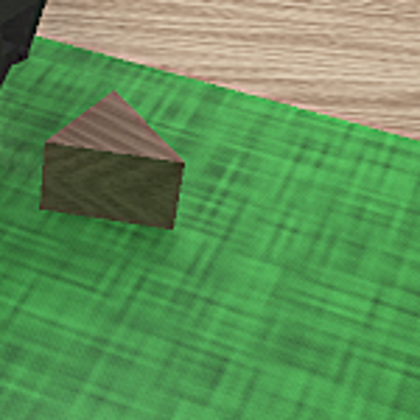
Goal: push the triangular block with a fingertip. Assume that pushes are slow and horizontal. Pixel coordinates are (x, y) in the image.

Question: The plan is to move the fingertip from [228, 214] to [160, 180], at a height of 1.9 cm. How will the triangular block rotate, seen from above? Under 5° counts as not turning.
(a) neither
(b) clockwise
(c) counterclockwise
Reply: a
